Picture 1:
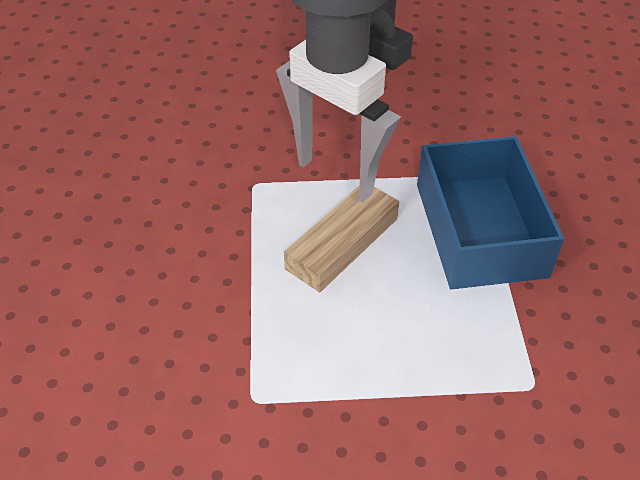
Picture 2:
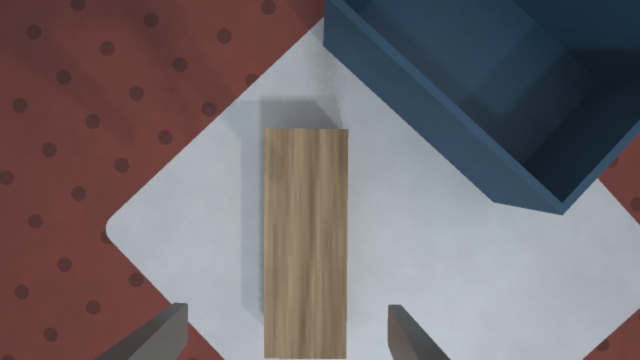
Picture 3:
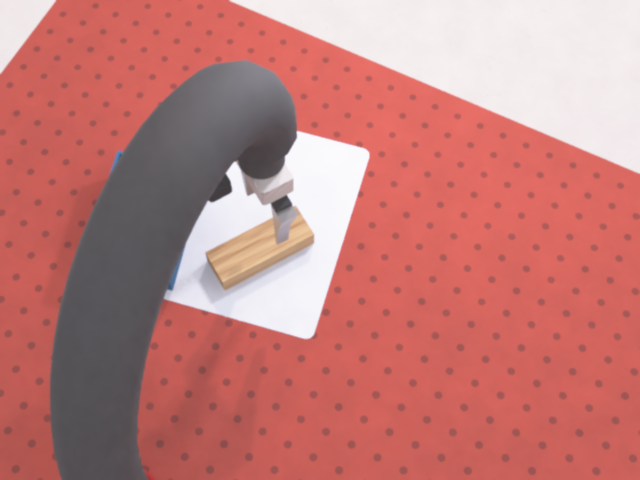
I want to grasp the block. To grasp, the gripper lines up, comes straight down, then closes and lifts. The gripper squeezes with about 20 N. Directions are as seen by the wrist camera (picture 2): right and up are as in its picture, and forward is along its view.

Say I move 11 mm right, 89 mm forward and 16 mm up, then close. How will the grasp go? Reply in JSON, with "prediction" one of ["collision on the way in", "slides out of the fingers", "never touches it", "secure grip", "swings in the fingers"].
{"prediction": "secure grip"}

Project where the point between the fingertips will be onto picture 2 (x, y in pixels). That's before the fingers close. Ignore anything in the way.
(319, 233)

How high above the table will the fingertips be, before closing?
8 mm

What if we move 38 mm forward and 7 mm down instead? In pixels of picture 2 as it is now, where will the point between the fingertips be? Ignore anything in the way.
(296, 302)

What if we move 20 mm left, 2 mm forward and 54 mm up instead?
(230, 164)

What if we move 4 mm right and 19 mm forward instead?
(303, 301)

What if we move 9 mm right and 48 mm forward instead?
(315, 279)

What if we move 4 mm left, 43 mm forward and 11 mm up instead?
(289, 258)

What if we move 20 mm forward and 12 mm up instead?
(292, 270)

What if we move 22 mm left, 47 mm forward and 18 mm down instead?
(251, 317)

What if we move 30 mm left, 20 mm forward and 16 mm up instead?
(217, 261)
